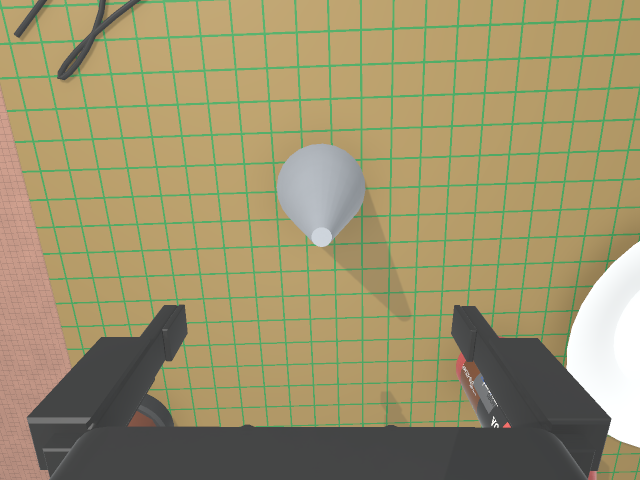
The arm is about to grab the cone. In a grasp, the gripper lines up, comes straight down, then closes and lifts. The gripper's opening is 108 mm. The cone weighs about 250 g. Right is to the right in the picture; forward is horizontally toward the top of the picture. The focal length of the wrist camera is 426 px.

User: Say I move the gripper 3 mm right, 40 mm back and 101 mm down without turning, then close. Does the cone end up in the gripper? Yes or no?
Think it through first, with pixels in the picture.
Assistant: Open fingertips: (243, 298) and (406, 299)
Their height above the table: 122 mm
Way in: clear.
Between the pads: nothing. They close 32 mm to the side of it.
Answer: No
